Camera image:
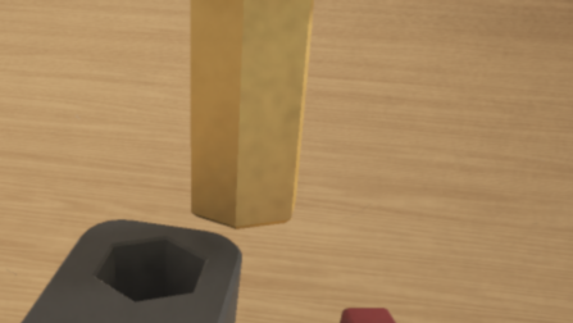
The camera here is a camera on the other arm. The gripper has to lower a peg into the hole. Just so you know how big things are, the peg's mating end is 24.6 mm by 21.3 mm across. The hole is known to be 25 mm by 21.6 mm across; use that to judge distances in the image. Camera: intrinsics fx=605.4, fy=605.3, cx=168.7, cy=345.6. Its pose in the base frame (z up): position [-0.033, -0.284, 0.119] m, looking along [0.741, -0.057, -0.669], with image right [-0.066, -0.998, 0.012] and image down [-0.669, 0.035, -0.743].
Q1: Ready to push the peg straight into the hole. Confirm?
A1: Not yet. Tilt the peg's rear end 3 degrees to the right and 9 degrees nearer to the camera, pivoting on its tip. Move the peg 19.7 mm to the left and 10.4 mm nearer to the camera. Then slide it straight in.
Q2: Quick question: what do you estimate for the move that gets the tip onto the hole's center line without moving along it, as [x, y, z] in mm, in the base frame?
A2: [-7.8, 20.9, 0.0]
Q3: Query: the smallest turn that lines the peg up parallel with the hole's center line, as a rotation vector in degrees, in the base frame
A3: [1, -10, 0]
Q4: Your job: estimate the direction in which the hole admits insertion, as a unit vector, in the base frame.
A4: [0.00, 0.00, -1.00]
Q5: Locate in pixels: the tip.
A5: x=244, y=211
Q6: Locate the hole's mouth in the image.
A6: x=151, y=266
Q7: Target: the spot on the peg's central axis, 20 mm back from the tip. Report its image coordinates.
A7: x=248, y=116
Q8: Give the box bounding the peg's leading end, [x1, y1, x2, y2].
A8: [198, 195, 289, 228]
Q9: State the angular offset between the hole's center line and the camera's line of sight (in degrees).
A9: 55
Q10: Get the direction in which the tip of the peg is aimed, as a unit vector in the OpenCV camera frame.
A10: [0.02, 0.84, 0.54]
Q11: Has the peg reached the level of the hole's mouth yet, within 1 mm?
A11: no
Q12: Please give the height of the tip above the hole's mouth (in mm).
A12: 8.7
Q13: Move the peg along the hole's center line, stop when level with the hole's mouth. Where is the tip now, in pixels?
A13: x=240, y=244
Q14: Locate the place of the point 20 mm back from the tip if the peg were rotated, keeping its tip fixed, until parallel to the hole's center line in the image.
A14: x=253, y=121
